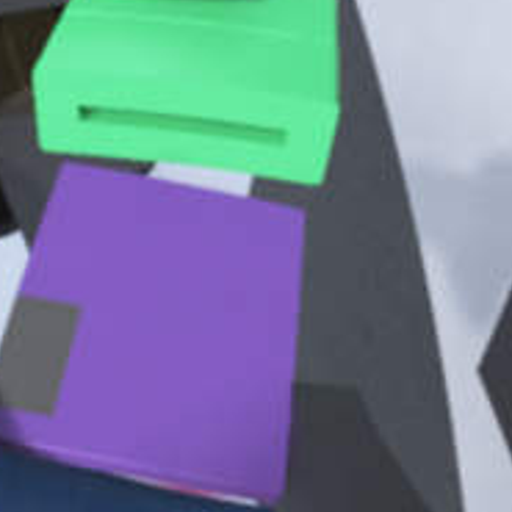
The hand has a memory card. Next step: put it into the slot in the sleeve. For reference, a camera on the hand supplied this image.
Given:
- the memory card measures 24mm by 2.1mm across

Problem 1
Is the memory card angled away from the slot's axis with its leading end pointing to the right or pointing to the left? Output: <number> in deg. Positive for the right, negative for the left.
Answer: 0

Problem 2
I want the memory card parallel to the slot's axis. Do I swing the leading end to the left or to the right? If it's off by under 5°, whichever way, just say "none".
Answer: none

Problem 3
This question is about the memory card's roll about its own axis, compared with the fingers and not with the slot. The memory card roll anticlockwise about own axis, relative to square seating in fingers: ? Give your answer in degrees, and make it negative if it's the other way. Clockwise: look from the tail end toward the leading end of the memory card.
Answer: -5

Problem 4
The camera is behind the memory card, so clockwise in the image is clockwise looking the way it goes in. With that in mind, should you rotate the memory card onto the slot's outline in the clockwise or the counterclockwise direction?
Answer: Rotate it in the counterclockwise direction.

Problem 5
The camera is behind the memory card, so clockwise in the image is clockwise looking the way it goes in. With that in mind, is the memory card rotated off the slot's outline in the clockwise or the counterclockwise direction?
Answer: It's rotated off in the clockwise direction.

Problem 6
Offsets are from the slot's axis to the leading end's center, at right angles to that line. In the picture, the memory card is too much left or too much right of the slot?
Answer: Too much right

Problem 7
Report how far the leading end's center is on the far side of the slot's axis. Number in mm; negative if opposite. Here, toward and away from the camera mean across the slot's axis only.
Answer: -3.9

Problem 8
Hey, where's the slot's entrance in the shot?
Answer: x=182, y=123

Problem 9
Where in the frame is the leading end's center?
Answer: x=183, y=189

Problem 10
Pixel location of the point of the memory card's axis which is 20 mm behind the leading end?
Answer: x=150, y=345

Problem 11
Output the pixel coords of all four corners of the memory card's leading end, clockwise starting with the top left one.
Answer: x=64, y=160, x=304, y=209, x=299, y=223, x=63, y=176

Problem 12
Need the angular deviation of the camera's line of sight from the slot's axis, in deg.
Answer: 37

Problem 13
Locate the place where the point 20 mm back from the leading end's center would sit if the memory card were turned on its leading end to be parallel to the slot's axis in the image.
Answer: x=150, y=345

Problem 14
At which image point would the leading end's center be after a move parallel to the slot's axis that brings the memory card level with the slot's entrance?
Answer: x=202, y=101
